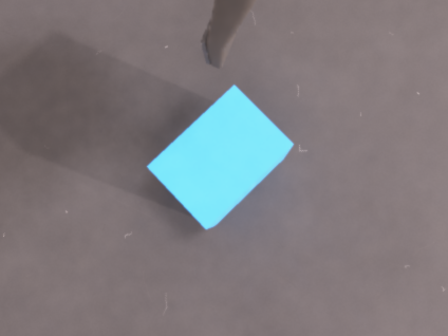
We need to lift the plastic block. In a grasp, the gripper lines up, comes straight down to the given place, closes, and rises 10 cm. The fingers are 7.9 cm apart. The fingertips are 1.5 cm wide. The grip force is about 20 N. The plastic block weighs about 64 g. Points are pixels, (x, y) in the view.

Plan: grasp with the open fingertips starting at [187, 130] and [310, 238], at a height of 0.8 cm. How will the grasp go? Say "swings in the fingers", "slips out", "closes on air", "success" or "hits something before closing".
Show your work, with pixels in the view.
Way in: clear.
The fingers overlap it by 3.6 cm from their tips.
Width at the pads: 3.3 cm
Once gripped, the pads press on it head-on.
Weight: about 64 g
Center of mass: [223, 162], 0.1 cm horizontally from the middle of where it's gripped
The pads can hold that.
Answer: success
